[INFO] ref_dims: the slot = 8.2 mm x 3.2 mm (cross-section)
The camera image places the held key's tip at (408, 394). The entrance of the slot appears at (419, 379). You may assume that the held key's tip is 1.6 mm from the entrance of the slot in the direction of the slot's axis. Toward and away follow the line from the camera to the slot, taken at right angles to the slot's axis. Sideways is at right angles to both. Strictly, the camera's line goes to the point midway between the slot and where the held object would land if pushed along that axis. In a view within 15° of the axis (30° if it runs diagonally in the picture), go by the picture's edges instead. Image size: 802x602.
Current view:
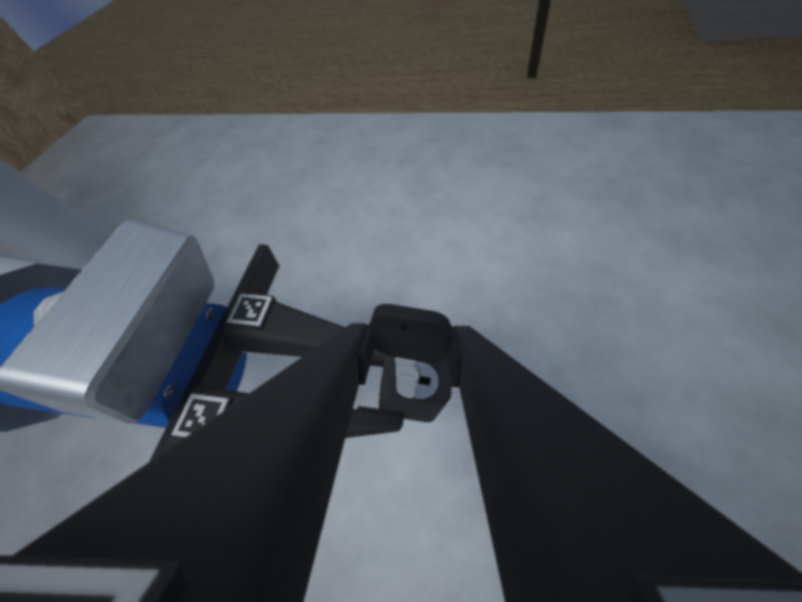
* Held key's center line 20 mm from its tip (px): (409, 366)
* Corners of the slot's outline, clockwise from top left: (408, 373), (431, 377), (430, 386), (407, 382)
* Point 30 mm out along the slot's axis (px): (433, 344)
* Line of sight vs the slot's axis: 20°
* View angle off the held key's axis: 23°
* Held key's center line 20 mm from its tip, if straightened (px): (415, 373)
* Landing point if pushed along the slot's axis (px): (408, 395)
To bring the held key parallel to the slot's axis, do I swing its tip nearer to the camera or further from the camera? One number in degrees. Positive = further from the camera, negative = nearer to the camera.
4
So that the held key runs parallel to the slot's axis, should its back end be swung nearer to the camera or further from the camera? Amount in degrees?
4° nearer
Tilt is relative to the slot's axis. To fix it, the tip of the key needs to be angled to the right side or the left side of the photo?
It needs to be angled to the left side.
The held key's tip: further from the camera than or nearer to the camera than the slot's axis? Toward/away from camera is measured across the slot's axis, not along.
Nearer
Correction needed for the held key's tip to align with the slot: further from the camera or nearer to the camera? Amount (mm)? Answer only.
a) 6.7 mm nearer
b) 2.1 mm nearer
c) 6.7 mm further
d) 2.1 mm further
c
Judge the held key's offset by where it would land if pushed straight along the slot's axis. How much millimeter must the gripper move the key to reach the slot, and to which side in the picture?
1.7 mm to the right
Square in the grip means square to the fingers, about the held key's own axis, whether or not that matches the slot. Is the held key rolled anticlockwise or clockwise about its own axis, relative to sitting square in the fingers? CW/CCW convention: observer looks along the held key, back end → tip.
Clockwise
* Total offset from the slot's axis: 6.9 mm
